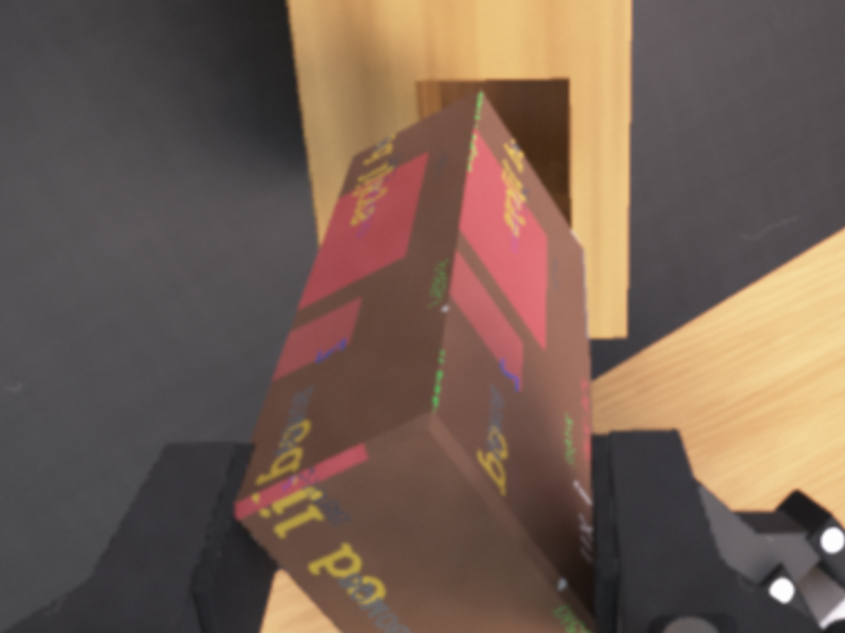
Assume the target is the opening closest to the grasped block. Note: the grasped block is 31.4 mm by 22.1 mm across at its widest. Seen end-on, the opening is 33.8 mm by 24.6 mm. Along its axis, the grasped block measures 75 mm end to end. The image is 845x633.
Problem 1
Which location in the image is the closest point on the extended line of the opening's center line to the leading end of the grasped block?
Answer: (493, 215)

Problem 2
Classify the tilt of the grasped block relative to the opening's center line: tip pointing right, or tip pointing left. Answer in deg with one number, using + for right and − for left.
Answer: +1

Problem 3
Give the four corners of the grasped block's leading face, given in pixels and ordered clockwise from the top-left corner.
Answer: (362, 155), (478, 94), (576, 244), (465, 299)

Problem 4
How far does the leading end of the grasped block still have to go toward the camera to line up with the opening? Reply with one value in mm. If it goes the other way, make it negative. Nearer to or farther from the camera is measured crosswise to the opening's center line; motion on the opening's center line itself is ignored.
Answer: -2.1

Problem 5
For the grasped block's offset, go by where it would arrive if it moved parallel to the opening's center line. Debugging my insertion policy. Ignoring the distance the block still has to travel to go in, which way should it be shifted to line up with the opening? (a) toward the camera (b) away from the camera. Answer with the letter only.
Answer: b

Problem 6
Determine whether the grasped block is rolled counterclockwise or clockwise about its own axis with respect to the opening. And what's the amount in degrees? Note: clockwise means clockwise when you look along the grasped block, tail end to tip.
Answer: 29° counterclockwise

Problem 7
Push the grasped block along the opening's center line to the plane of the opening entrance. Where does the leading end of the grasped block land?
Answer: (476, 159)

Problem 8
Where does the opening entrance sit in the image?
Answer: (497, 173)

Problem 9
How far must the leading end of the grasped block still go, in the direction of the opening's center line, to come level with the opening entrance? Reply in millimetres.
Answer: 13.7 mm

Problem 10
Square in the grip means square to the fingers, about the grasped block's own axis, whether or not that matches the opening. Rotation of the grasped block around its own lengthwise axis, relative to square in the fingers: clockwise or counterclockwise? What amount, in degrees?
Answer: 29° counterclockwise

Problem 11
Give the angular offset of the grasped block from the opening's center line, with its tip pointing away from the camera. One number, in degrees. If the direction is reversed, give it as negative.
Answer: +1

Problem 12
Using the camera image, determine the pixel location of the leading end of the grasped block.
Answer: (471, 201)
